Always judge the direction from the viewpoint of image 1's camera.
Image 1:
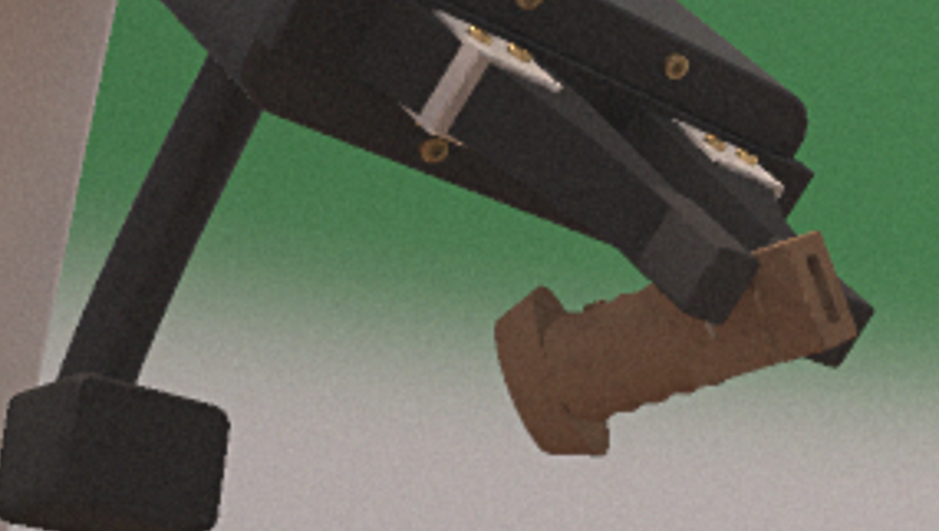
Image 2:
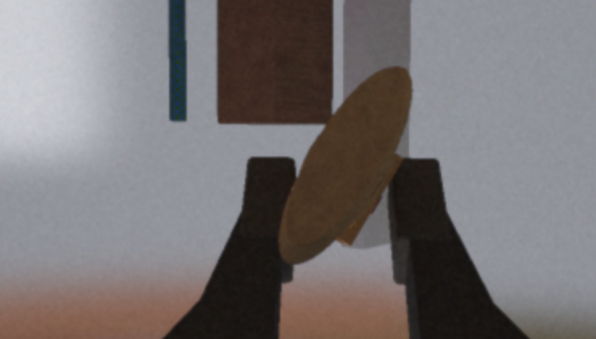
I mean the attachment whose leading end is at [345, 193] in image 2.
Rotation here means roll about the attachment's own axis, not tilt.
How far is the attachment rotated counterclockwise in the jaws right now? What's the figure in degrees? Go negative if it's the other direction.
31
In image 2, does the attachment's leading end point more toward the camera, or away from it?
away
